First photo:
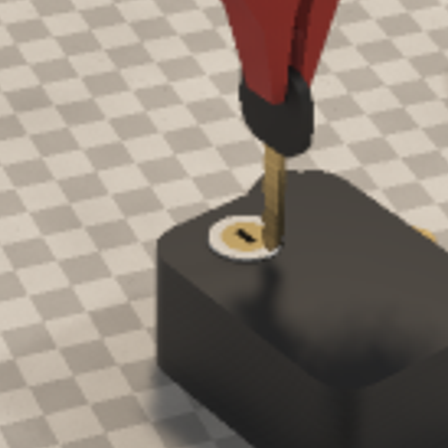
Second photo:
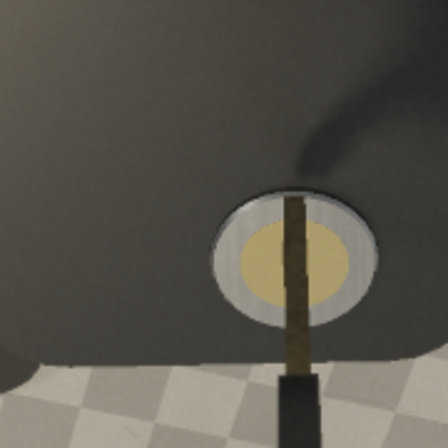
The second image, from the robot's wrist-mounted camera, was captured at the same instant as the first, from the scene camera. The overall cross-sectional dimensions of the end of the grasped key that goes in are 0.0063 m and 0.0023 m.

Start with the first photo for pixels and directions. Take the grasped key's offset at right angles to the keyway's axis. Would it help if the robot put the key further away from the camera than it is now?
Yes
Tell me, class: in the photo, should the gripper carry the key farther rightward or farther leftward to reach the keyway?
It should carry it farther leftward.
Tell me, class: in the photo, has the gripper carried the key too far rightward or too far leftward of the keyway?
It has carried it too far rightward.
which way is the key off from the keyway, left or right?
right
